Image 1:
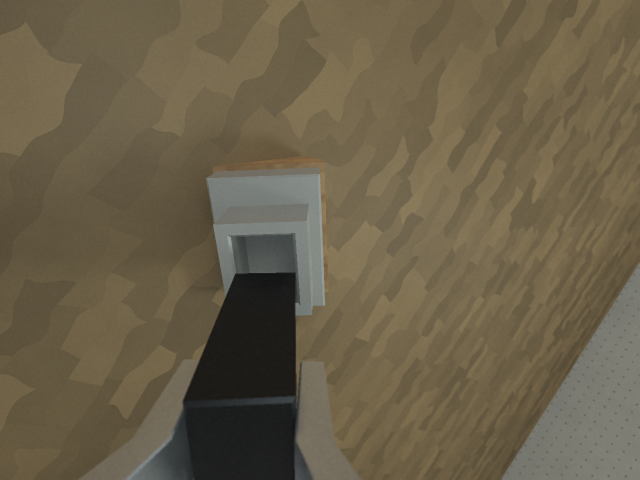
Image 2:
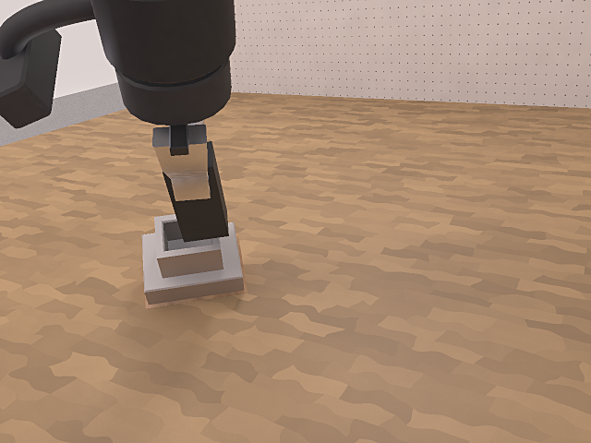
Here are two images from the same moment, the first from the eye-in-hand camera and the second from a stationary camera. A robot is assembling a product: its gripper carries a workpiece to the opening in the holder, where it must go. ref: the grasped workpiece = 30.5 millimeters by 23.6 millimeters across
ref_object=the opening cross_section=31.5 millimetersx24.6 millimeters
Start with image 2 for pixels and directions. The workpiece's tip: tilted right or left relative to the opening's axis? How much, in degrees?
Right, 3°
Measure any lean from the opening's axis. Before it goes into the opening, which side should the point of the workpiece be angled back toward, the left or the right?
It should be angled back toward the left.
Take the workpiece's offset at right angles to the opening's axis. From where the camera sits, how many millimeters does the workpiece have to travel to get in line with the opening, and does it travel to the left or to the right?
14 mm, to the left
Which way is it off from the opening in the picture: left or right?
Right
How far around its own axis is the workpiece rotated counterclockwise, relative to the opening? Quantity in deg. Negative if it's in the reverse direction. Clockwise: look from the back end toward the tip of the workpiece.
-3
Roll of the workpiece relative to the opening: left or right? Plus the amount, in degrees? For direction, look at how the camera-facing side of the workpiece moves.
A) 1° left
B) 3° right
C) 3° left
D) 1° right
C
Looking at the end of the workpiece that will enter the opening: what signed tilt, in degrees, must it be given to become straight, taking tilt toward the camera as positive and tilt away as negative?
-5°
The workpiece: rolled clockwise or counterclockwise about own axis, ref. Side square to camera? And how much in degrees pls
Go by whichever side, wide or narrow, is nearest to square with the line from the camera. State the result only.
Clockwise, 9°
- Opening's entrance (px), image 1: [265, 272]
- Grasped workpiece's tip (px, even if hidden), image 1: [267, 305]
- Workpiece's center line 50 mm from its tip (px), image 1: [252, 399]
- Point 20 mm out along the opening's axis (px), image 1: [256, 299]
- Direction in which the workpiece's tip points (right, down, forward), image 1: [-0.08, -0.32, 0.95]
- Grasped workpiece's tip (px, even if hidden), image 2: [206, 227]
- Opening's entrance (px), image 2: [186, 232]
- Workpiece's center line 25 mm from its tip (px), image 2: [199, 202]
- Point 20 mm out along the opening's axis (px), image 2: [183, 214]
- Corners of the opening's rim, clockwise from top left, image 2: [162, 222], [207, 215], [211, 243], [164, 250]
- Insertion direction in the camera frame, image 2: [-0.01, 0.62, 0.79]
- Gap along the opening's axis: 3 mm
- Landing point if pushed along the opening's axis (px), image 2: [206, 230]
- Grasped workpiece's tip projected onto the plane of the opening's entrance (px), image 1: [268, 301]
